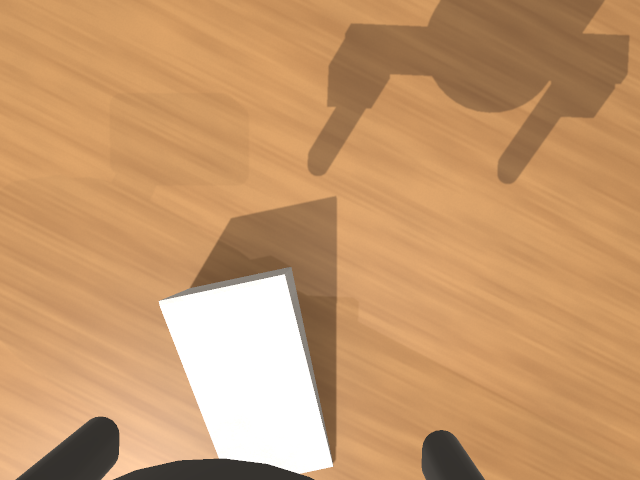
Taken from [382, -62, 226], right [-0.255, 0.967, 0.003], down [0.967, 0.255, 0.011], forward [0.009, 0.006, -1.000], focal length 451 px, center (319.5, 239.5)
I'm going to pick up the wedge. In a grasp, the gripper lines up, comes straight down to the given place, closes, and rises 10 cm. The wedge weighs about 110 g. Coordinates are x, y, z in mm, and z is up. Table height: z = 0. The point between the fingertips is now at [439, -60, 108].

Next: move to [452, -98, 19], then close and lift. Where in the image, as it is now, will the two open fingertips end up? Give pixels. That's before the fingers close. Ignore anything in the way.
[119, 358] and [289, 365]

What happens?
A finger hits the wedge on the way in.
